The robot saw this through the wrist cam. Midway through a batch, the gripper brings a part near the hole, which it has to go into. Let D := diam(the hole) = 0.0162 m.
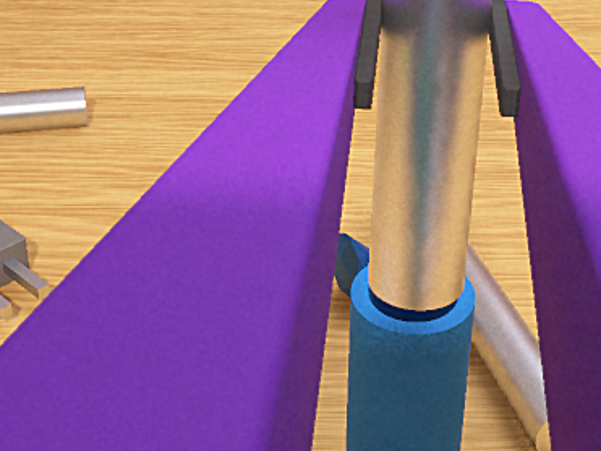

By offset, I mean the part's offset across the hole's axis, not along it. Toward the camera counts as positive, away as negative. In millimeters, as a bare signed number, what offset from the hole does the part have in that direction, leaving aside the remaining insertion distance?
11.5
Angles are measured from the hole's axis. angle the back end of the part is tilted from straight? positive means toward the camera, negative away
-1.9°
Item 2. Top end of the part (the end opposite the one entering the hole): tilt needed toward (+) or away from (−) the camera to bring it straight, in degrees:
1.9°
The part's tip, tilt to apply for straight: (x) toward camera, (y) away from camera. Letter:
y
